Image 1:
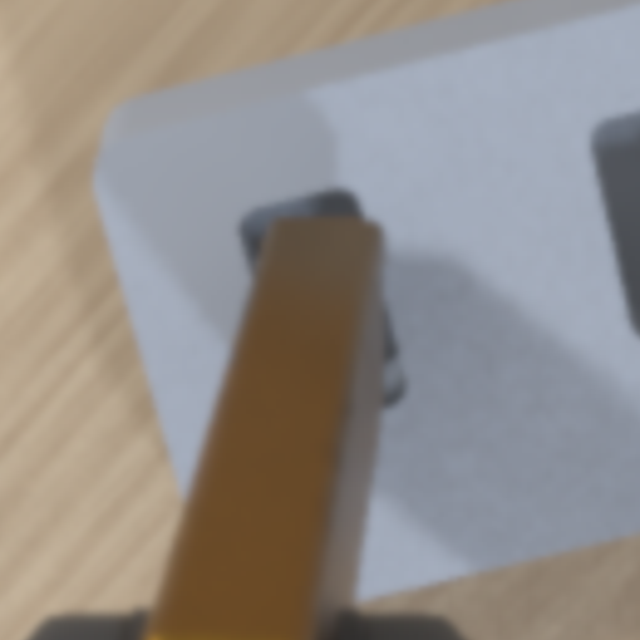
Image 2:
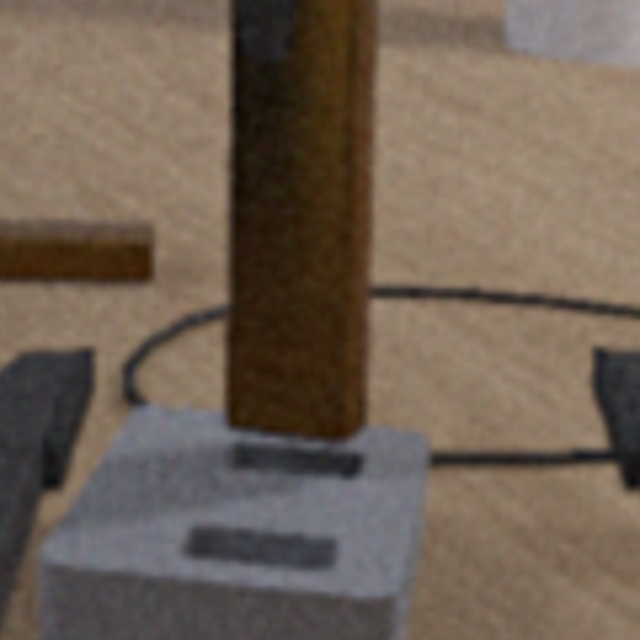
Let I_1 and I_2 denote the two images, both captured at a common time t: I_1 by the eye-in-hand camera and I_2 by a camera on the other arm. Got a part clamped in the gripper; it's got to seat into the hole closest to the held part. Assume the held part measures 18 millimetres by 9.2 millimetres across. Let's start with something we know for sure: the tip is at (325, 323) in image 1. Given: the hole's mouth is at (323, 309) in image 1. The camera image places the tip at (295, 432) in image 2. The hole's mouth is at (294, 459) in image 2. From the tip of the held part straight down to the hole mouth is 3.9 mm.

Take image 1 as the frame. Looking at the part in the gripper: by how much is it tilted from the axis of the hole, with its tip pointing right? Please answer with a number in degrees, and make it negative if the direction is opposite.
6.3

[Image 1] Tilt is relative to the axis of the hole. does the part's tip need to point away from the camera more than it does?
yes

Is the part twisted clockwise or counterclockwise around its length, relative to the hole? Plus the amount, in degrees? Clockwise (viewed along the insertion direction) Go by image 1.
clockwise, 14.6°

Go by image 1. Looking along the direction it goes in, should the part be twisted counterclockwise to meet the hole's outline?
Yes.

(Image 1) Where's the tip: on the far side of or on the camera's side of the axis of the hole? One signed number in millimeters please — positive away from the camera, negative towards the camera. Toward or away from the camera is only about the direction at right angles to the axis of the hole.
0.0
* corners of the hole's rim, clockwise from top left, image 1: (233, 213), (355, 182), (411, 402), (292, 432)
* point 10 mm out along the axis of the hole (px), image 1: (327, 345)
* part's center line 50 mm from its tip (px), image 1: (264, 606)
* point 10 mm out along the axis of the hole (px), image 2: (297, 389)
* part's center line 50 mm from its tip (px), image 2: (303, 56)
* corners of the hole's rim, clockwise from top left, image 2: (232, 439), (367, 452), (359, 480), (219, 466)
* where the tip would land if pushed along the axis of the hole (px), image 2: (294, 459)
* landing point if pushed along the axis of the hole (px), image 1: (324, 309)
